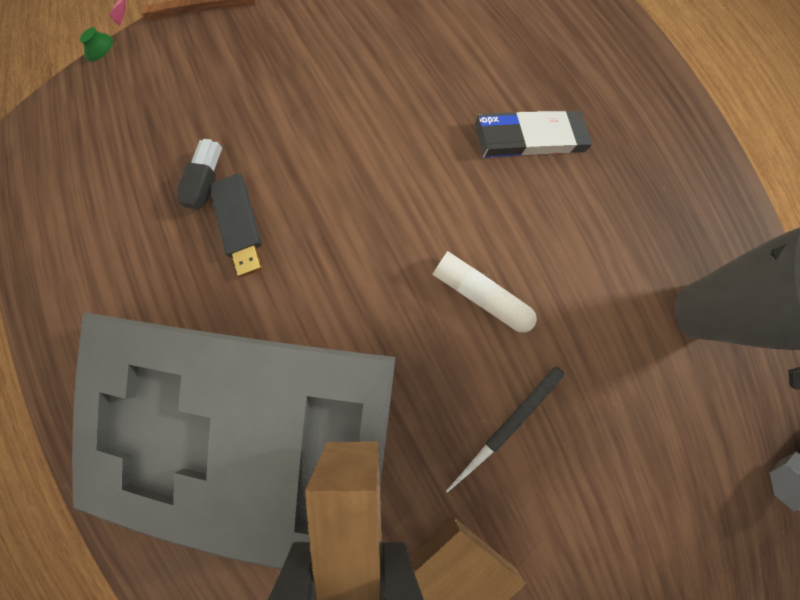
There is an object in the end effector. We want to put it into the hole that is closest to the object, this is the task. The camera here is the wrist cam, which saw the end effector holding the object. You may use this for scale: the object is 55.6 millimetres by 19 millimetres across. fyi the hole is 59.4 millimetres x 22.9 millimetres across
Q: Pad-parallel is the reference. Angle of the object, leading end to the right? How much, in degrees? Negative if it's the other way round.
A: 0.5

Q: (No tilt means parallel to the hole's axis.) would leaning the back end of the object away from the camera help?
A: no

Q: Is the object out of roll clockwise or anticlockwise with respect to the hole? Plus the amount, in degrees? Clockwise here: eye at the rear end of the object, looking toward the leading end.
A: Anticlockwise, 8.0°

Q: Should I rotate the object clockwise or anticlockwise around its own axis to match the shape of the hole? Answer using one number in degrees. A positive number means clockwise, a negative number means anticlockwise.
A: 8.0

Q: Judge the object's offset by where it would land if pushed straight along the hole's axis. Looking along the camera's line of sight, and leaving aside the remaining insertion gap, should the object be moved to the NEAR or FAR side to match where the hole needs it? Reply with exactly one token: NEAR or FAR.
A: NEAR

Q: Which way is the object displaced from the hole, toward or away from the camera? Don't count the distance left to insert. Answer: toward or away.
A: away
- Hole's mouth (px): (327, 471)
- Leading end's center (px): (355, 508)
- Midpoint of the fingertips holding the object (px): (349, 546)
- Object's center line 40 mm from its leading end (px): (348, 563)
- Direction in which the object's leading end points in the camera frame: [-0.02, 0.03, 1.00]
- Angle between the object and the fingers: 26.2°
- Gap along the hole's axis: 10 mm
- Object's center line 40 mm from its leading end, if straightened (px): (348, 552)
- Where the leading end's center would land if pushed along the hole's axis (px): (357, 500)
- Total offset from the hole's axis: 17 mm
